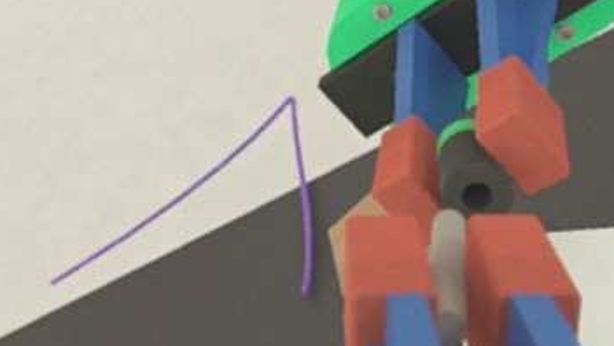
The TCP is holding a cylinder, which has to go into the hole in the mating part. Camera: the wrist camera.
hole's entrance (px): (477, 196)
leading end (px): (449, 224)
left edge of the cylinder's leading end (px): (433, 226)
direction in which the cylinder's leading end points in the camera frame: [0.17, -0.28, 0.94]
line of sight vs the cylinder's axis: 22 degrees
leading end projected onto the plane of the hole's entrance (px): (442, 154)
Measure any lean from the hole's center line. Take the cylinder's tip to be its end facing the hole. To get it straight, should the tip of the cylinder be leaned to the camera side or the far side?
Lean it 6° to the camera side.
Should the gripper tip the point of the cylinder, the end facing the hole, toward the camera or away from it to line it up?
Toward the camera
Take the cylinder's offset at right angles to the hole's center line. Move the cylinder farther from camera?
Yes
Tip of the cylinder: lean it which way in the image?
Left
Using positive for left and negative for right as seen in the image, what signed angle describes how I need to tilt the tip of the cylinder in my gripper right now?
3°
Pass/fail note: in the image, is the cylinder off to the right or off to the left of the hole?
Off to the left
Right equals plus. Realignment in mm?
5.4 mm
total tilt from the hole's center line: 6 degrees
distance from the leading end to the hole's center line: 1.10 cm
